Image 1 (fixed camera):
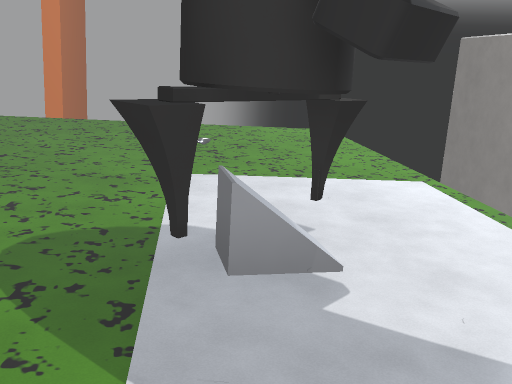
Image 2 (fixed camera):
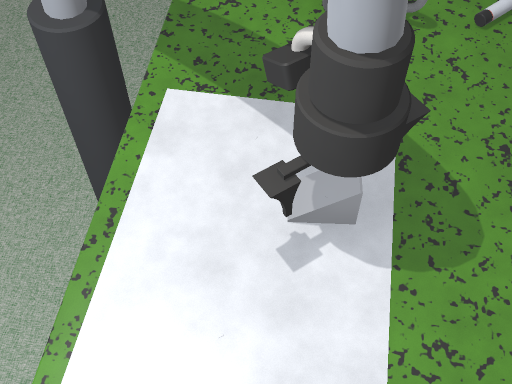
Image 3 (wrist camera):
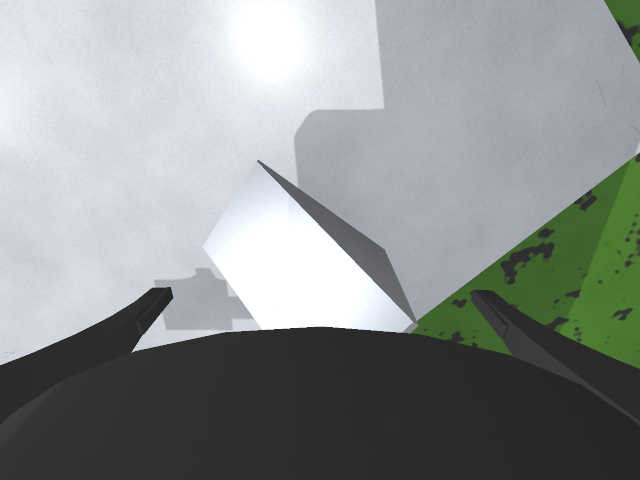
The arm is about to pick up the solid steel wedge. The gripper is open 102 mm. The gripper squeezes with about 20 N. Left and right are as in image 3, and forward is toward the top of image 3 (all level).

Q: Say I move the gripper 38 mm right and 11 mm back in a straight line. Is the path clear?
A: No
